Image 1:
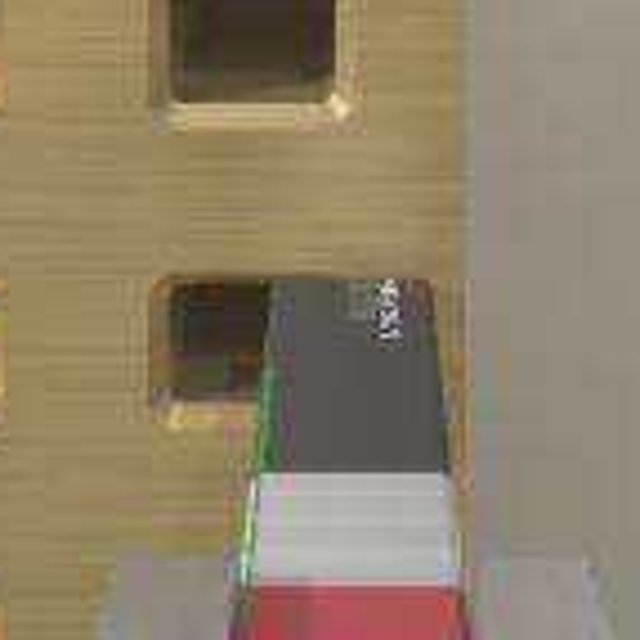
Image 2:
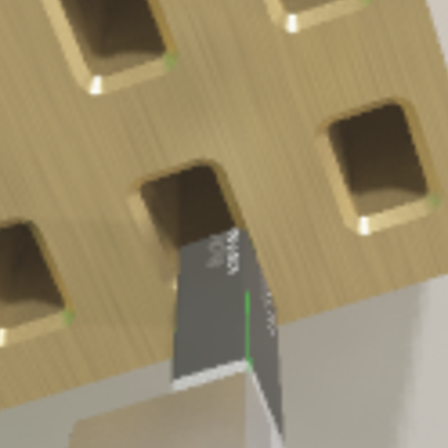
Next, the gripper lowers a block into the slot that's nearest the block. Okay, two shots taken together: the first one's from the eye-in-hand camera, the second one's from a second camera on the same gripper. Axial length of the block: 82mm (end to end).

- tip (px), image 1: (352, 333)
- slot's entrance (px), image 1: (251, 351)
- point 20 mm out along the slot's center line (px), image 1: (238, 455)
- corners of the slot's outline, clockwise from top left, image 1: (165, 290), (336, 290), (336, 412), (165, 412)
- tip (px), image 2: (228, 279)
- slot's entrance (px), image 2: (192, 225)
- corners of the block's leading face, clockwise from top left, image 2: (177, 247), (244, 225), (277, 311), (212, 331)
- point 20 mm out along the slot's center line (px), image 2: (188, 291)
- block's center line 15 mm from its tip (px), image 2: (228, 331)
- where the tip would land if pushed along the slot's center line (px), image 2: (228, 275)
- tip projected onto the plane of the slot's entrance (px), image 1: (352, 328)
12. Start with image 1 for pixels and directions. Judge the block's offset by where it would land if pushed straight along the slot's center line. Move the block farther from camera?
Yes
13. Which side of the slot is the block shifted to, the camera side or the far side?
The camera side, 2.9 mm.
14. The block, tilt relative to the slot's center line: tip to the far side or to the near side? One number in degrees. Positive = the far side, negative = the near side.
0
